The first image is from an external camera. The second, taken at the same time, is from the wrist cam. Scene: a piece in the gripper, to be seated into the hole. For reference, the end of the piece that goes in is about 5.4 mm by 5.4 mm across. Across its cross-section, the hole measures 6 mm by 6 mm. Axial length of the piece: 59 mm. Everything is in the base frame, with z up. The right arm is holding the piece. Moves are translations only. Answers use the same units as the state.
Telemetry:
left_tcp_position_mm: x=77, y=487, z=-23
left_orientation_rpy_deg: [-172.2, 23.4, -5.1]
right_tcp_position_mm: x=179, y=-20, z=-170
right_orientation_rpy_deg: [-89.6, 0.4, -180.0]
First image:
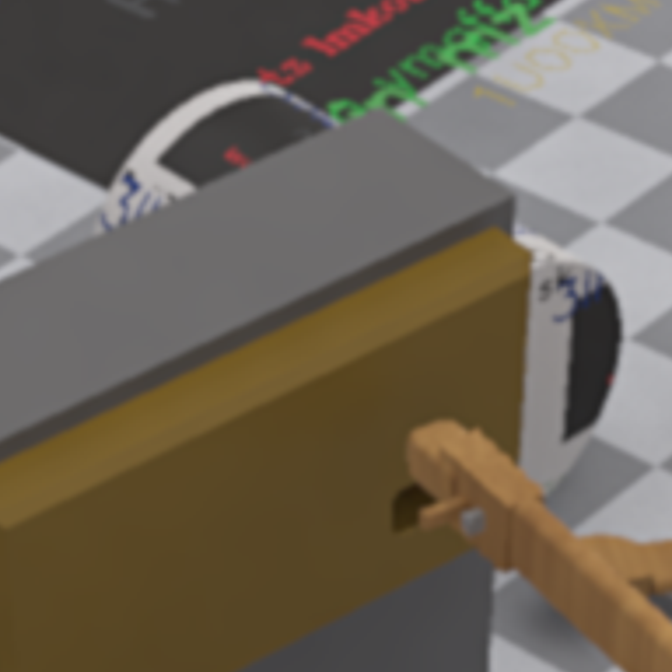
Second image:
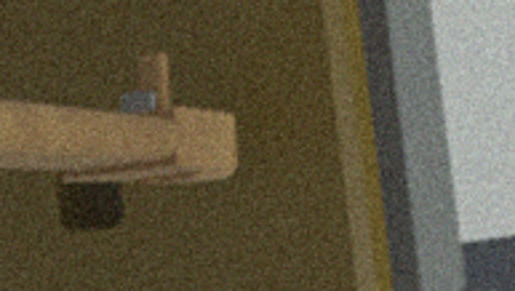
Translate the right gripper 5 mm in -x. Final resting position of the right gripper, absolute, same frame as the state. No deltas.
x=174, y=-20, z=-170

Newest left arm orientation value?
[-172.2, 23.4, -5.1]
